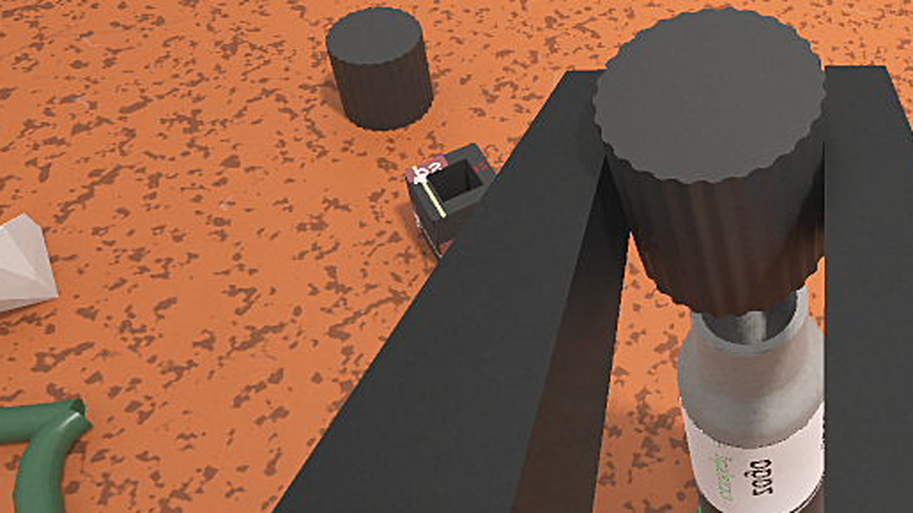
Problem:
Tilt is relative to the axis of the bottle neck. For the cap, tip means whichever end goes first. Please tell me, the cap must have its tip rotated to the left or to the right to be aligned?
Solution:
To the left.
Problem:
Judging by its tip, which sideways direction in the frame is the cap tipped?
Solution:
Right
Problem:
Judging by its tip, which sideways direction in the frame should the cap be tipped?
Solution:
Left
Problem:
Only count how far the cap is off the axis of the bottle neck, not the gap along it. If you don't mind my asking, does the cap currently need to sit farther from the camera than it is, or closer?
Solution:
farther
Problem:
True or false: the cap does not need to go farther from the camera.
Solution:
False
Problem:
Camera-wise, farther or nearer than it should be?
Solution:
Nearer
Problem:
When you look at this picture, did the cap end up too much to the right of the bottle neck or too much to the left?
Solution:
left
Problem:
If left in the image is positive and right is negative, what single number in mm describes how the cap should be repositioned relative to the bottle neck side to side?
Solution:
-1.1 mm
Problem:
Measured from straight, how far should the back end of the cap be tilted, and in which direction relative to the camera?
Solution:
5°, away from the camera
